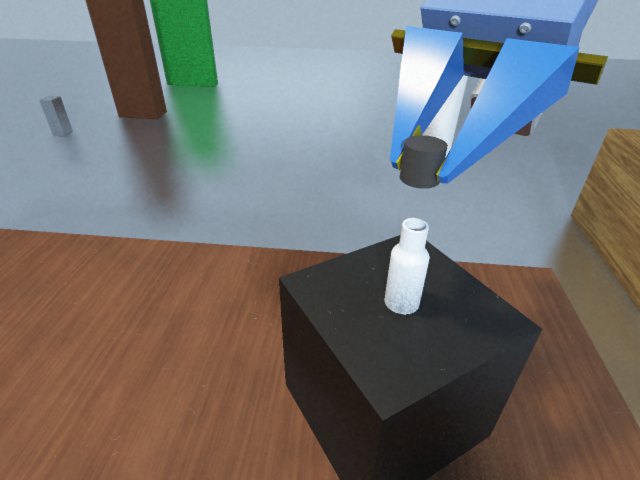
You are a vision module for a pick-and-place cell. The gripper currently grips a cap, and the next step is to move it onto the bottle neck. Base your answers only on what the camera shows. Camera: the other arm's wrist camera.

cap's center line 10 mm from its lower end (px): (423, 160)
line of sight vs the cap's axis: 63°

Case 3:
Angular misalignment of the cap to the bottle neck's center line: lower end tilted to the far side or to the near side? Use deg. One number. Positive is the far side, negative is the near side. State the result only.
0
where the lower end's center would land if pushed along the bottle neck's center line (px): (410, 230)
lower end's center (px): (419, 179)
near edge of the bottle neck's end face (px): (414, 232)
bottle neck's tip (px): (415, 224)

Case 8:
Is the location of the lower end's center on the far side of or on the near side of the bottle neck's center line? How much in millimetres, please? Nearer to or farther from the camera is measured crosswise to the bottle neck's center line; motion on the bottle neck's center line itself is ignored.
6.0 mm to the near side
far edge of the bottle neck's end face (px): (416, 218)
